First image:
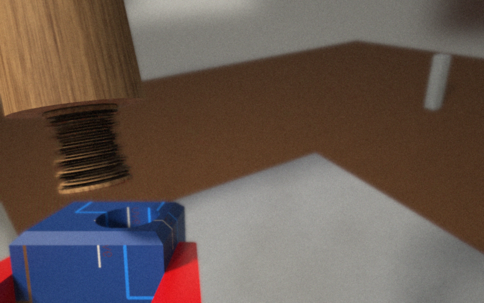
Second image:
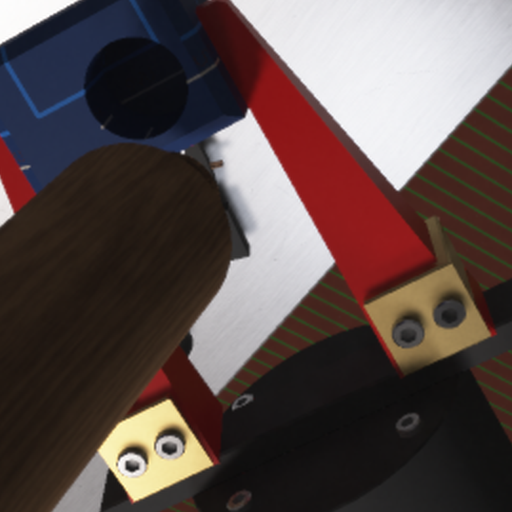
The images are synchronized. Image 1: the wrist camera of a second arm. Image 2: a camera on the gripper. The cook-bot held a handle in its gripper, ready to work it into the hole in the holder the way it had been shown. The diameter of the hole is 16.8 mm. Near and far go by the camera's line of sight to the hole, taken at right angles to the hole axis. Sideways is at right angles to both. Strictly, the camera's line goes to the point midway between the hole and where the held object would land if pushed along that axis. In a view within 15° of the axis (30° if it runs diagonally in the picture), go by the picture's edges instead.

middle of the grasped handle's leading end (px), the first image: (97, 185)
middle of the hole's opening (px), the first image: (128, 216)
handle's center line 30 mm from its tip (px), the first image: (68, 49)
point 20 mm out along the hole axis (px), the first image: (123, 145)
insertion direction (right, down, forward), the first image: [0.00, 0.99, 0.16]
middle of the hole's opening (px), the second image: (136, 88)
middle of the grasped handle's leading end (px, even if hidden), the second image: (172, 198)
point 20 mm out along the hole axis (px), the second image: (114, 117)
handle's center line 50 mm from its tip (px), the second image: (47, 333)
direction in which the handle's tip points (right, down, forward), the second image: [0.22, -0.30, 0.93]
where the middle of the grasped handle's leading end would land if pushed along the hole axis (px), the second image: (183, 174)
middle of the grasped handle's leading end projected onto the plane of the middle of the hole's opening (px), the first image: (102, 241)
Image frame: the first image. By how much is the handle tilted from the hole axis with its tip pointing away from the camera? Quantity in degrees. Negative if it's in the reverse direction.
-6
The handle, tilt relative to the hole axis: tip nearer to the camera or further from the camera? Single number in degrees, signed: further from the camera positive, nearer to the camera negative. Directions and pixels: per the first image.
-6
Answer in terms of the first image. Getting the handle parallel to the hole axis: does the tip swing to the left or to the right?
left
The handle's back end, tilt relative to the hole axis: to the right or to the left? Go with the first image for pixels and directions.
left
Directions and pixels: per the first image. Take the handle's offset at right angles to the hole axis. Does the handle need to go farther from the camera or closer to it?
Farther from the camera, by 14.6 mm.
